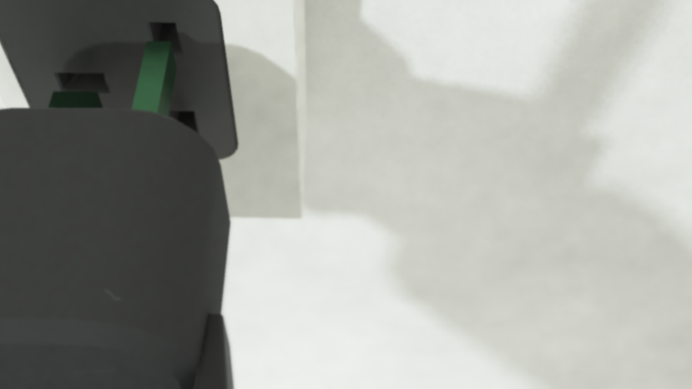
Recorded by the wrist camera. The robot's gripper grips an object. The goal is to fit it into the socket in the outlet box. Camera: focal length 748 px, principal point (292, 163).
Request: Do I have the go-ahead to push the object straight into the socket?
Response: Yes. It's lined up and straight, so guide it straight in.
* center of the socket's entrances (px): (123, 83)
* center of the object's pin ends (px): (120, 97)
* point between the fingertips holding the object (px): (66, 321)
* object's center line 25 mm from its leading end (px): (92, 213)
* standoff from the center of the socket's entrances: 3.3 mm
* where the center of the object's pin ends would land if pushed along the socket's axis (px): (123, 84)
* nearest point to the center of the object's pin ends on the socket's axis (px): (119, 97)
